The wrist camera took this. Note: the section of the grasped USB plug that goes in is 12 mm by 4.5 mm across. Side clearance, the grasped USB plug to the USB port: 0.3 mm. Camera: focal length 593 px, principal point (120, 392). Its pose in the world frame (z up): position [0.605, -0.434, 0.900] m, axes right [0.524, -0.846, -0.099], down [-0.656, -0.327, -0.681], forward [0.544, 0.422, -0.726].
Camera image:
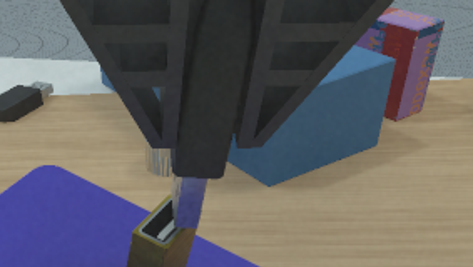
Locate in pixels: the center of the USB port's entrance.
(168, 220)
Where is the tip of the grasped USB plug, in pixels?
(183, 209)
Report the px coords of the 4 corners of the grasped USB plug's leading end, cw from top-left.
(170, 190), (192, 191), (197, 229), (174, 228)
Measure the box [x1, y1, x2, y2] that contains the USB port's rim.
[140, 199, 194, 243]
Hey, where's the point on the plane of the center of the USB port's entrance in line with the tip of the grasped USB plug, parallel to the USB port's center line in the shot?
(182, 215)
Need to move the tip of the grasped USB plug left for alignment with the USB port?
Yes
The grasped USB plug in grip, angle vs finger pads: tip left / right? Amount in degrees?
Left, 4°
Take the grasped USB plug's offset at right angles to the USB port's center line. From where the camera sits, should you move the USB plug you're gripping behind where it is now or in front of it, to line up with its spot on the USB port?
In front
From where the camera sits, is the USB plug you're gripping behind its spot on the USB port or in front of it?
Behind
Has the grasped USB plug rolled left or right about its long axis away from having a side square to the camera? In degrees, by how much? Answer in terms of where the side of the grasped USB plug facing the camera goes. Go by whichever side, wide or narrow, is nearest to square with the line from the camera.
Right, 10°
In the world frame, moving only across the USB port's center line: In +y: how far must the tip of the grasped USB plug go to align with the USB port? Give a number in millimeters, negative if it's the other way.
1.3
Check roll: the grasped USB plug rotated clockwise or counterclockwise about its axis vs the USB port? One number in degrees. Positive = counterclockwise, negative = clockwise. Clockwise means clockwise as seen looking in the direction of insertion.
32
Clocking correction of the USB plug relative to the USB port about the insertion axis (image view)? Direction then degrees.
CW 32 deg
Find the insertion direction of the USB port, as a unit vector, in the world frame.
[0.00, 0.26, -0.97]
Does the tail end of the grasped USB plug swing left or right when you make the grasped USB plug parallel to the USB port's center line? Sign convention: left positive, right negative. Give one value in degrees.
-4
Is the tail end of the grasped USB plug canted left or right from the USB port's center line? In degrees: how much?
Left, 4°
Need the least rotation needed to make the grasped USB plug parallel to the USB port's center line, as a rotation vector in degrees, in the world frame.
[4, 0, 0]
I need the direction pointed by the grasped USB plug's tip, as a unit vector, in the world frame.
[0.01, 0.20, -0.98]
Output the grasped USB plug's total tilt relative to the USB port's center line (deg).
4°
